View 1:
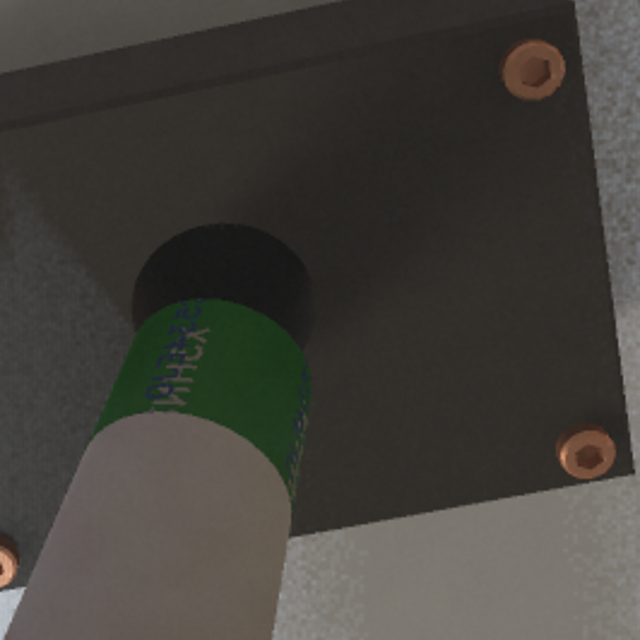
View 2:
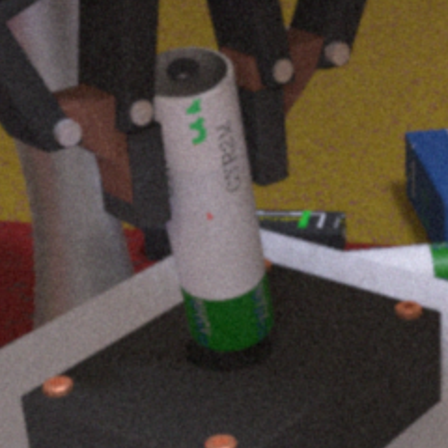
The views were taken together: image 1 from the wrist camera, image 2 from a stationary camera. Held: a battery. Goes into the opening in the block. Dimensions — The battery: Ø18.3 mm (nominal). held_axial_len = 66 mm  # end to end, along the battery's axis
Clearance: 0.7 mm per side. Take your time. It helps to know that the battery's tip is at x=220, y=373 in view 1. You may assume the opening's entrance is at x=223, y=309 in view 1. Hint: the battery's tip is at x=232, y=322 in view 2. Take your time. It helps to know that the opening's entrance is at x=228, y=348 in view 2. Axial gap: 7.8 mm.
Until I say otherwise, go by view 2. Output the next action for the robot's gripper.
Tilt the battery's rear end 4 deg to the right and 15 deg away from the viewer, pivoting on its tip. Shift the battery 1.2 mm to the left and 2.4 mm away from the viewer. Then slide it straight in.
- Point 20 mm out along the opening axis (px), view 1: x=226, y=425
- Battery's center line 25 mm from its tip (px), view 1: x=152, y=601
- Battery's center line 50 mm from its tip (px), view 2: x=196, y=137
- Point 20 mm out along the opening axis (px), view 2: x=221, y=268
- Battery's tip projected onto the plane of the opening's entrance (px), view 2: x=234, y=353
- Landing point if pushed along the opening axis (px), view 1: x=219, y=331
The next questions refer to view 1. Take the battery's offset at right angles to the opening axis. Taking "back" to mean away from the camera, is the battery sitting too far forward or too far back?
too far back
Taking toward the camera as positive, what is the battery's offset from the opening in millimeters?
-2.7 mm
